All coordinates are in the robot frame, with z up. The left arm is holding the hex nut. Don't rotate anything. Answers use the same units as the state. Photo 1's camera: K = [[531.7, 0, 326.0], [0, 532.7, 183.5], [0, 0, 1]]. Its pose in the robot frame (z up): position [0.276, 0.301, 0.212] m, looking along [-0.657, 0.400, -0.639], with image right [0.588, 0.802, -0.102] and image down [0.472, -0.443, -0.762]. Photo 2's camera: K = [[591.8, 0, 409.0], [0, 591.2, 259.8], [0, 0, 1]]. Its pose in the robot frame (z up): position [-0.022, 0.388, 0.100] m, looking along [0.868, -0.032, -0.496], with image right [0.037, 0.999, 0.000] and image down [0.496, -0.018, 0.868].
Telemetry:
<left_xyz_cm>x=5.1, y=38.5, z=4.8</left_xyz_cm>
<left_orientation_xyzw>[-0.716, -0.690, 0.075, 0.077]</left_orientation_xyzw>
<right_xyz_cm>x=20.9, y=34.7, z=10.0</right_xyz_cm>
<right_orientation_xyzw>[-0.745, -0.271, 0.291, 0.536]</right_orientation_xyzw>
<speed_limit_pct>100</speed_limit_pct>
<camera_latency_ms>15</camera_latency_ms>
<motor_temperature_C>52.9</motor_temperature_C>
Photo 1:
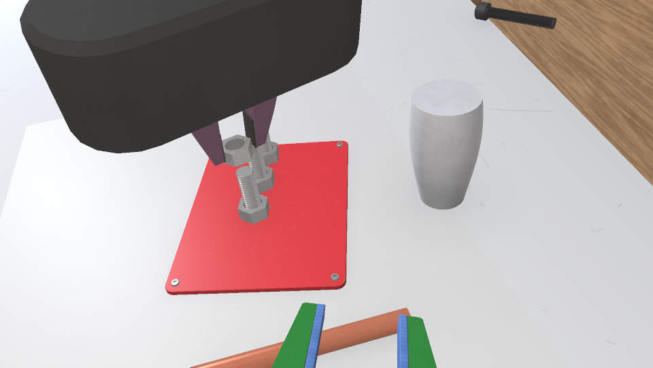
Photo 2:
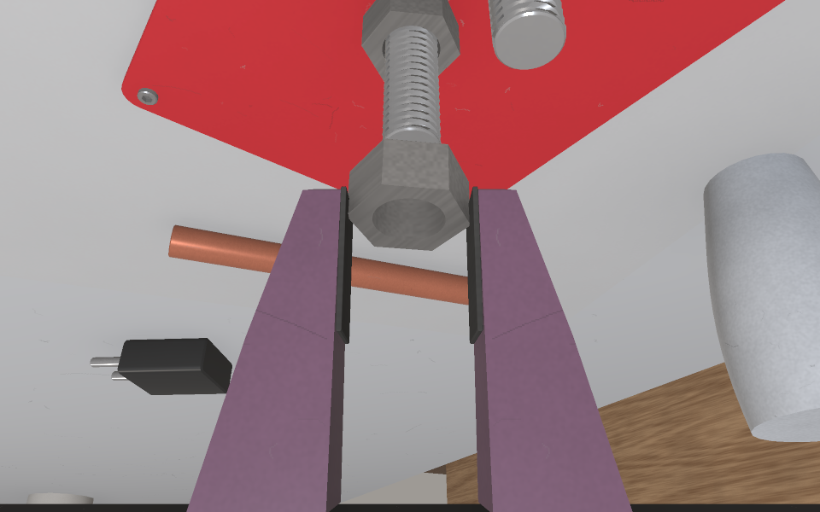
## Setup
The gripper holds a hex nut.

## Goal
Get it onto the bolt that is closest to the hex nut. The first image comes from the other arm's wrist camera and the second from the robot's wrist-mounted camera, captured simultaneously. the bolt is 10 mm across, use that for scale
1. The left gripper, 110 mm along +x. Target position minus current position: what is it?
x=11.0, y=0.0, z=0.0

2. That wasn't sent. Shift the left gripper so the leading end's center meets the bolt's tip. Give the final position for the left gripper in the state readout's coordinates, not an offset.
x=5.4, y=38.5, z=4.0
